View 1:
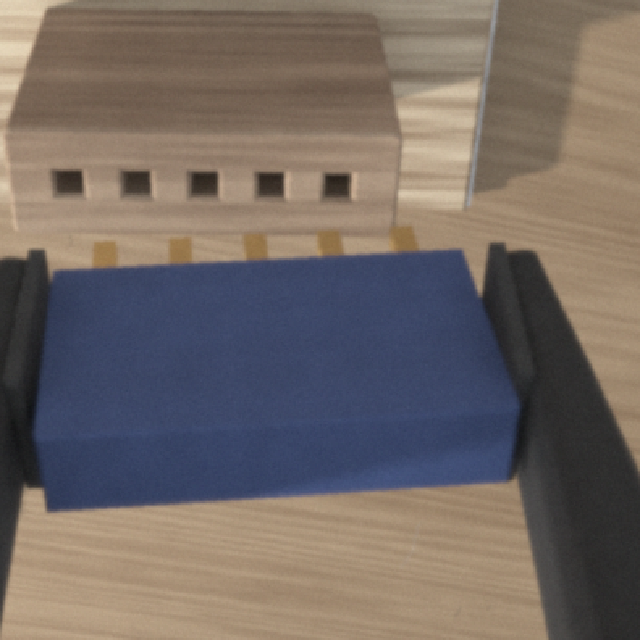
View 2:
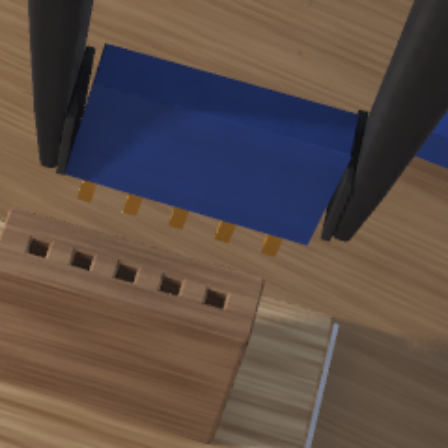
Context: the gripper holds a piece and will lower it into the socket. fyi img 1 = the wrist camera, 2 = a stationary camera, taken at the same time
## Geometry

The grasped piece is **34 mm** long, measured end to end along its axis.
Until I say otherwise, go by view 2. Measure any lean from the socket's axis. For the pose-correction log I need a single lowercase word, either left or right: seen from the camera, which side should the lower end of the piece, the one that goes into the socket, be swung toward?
right
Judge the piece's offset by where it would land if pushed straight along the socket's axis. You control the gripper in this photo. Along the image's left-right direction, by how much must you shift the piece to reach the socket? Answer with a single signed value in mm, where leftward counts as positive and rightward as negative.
+5.9 mm
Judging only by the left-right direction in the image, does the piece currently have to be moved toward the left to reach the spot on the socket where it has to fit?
Yes
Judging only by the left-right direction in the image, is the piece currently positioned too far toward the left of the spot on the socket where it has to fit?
No
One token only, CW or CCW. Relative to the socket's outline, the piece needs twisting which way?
CW
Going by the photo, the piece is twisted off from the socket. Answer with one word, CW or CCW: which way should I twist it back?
CW
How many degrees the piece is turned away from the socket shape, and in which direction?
2° counterclockwise
